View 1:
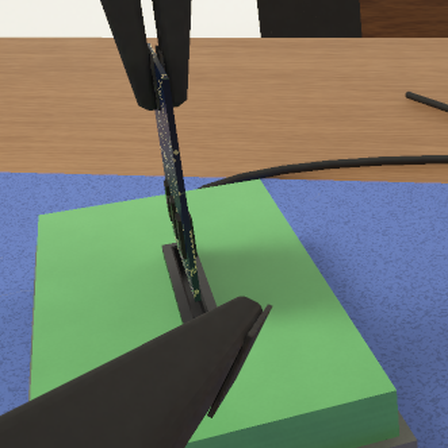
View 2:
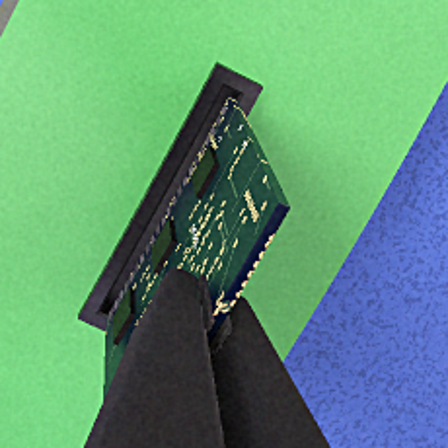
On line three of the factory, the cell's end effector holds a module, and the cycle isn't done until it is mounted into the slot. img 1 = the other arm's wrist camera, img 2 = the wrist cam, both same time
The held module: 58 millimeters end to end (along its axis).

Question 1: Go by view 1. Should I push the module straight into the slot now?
Yes. It's lined up and straight, so guide it straight in.
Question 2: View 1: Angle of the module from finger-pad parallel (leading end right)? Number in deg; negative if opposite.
0.0
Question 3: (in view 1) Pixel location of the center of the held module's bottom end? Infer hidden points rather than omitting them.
(186, 266)
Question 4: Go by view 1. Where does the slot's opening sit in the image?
(188, 278)
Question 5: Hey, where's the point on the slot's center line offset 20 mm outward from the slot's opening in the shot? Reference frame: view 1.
(178, 210)
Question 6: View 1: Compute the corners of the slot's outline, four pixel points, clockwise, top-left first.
(173, 247), (183, 245), (206, 314), (194, 317)
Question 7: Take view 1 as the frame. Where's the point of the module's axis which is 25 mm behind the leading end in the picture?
(173, 180)
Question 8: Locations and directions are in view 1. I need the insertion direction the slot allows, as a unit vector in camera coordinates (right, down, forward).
[0.04, 0.94, 0.34]
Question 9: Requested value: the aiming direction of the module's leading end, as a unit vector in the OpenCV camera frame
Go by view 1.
[0.04, 0.94, 0.34]
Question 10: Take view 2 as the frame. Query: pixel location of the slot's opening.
(168, 208)
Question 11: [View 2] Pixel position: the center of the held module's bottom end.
(170, 212)
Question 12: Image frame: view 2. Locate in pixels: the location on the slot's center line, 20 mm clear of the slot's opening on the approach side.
(173, 248)
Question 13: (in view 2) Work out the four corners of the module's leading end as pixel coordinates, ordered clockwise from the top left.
(228, 97), (236, 101), (114, 319), (106, 316)
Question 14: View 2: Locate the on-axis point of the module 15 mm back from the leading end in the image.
(174, 242)
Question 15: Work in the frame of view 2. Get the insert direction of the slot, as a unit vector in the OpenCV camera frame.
[0.00, -0.14, 0.99]
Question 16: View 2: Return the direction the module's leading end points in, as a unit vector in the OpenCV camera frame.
[0.00, -0.13, 0.99]
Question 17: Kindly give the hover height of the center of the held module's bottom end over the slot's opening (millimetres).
3.4
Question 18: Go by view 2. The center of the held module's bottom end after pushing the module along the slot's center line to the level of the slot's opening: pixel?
(169, 206)
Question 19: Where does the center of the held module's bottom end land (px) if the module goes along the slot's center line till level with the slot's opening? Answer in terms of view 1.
(188, 277)
